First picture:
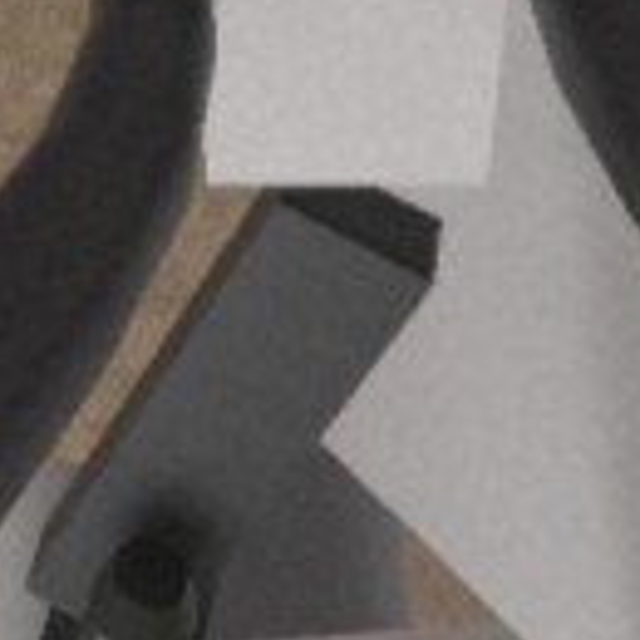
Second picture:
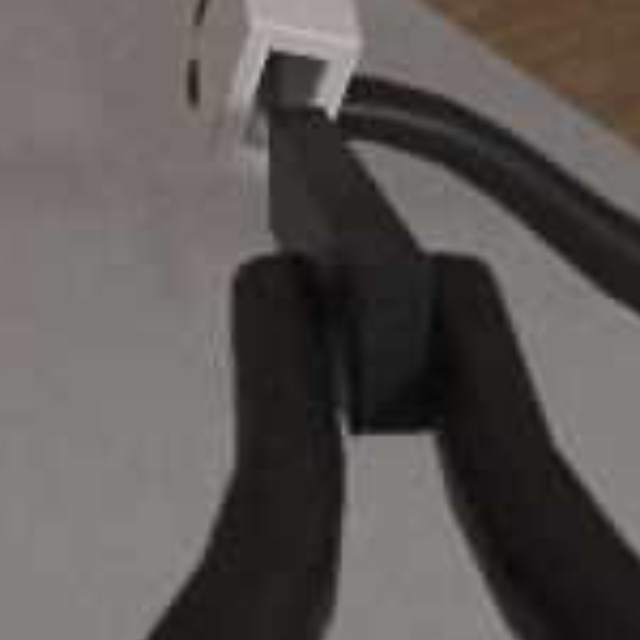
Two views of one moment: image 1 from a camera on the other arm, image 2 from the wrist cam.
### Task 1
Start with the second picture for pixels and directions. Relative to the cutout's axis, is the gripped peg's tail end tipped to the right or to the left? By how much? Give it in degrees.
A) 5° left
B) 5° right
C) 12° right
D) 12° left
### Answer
B

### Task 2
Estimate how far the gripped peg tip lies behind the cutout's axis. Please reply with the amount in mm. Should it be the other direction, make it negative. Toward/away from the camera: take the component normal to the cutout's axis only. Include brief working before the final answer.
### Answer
The second picture: leading end at x=295, y=164, cutout at x=280, y=107
The first picture: leading end at x=365, y=206, cutout at x=338, y=116
Let g be the gap along the axis, d the offset away from the second picture's camera, and s the offset to the right in the second picture
s ≈ 0.6 mm
In the second picture it looks 4.5 mm out along the axis: 0.56 g + 0.83 d = 4.5
In the first picture it looks 1.7 mm across the axis (right is positive): 0.97 d - 0.25 s = 1.7
Solving: g = 5.2 mm, d = 1.9 mm
Final answer: 1.9

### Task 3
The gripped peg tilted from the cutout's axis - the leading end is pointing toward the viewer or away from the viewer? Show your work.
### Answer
If it were straight, the gripped peg would be seen about 36° from end-on
It's seen about 15° from end-on
Its tail end leans 36 - 15 = 21° toward the viewer, so its leading end points away from the viewer
Final answer: Away

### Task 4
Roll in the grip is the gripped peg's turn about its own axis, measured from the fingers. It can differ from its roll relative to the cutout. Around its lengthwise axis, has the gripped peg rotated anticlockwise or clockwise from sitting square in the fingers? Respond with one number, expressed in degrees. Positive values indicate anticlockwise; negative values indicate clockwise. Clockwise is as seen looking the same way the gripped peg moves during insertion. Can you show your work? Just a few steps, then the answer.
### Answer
Across its leading end, its midline runs from x=273, y=165 to x=316, y=164
Square in the fingers, that would run from x=273, y=165 to x=316, y=164
So it's rolled about 0°
Final answer: 0

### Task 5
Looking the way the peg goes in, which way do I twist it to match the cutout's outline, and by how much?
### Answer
Clockwise, 14°

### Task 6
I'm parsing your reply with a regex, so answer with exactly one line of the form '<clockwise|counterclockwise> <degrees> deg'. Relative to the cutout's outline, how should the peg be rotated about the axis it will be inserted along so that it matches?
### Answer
clockwise 14 deg

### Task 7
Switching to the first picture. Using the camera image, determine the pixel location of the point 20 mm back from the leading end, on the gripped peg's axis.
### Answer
x=220, y=415

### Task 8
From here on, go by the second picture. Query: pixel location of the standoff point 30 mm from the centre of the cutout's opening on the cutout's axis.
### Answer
x=313, y=377

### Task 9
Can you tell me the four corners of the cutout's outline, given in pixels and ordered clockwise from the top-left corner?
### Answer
x=269, y=52, x=324, y=64, x=291, y=160, x=237, y=149

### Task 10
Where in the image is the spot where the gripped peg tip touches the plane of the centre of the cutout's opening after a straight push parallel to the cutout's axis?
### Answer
x=290, y=126

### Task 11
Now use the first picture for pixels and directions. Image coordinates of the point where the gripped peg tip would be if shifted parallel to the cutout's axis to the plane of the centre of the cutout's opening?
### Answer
x=370, y=135

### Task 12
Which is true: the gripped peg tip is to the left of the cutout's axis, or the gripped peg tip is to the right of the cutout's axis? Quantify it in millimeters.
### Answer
1.7 mm right

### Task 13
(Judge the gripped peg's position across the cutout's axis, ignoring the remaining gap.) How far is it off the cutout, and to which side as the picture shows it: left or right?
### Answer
1.7 mm to the right
